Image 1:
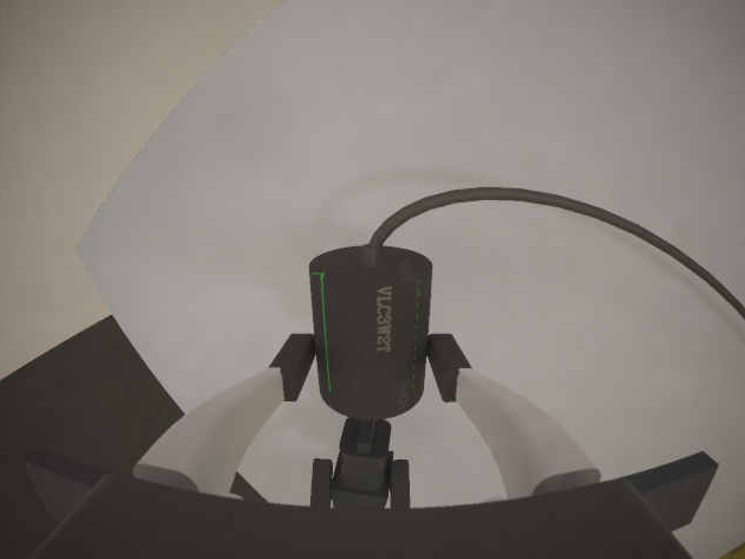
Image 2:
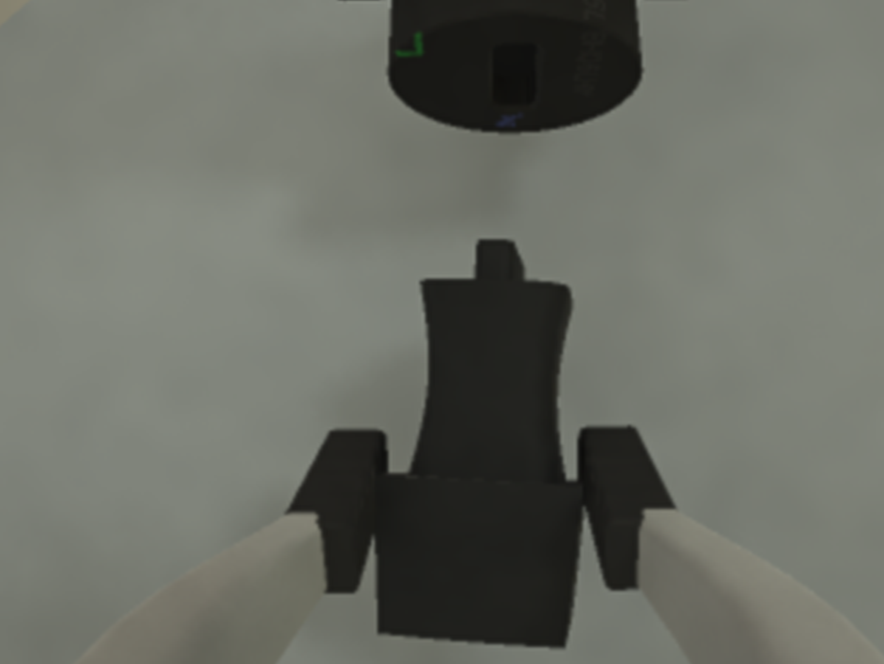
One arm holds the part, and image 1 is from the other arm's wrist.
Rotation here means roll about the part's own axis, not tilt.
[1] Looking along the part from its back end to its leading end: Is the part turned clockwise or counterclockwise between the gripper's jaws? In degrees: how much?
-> counterclockwise, 7°
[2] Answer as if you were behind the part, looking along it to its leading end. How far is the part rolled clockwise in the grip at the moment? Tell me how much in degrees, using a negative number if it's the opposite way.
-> -7
